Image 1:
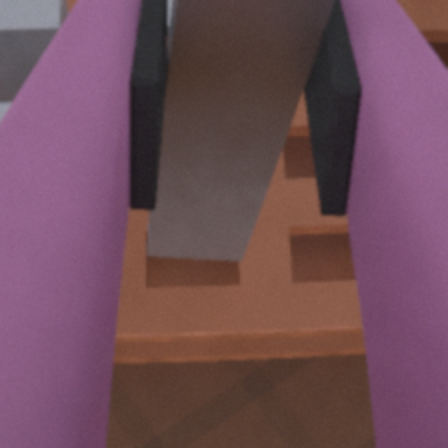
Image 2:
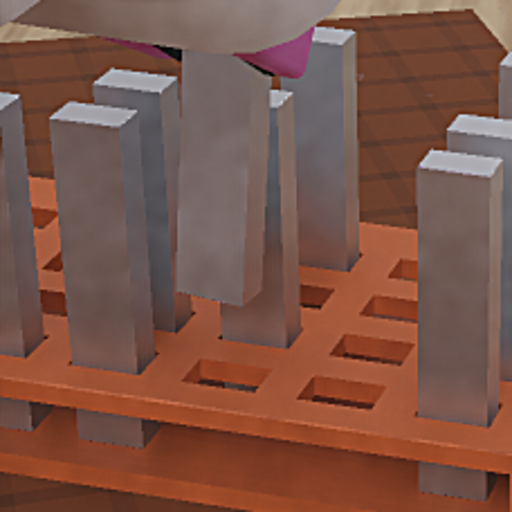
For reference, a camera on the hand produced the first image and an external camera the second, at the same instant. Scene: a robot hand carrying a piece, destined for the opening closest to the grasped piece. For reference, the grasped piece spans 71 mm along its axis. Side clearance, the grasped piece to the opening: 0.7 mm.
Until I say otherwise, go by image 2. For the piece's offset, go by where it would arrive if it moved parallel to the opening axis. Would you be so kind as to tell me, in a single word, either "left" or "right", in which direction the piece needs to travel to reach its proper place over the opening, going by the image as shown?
right

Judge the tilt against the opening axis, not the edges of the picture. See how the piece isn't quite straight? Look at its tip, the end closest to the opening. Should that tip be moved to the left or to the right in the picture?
Right

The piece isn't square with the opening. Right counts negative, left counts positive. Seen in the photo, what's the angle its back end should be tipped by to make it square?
5°

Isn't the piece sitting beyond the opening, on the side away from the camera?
No

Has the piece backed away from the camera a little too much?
No

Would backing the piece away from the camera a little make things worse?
No

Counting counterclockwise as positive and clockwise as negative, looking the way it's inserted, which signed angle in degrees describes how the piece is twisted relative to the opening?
-4°

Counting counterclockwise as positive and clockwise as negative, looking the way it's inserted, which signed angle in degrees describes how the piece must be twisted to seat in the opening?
4°
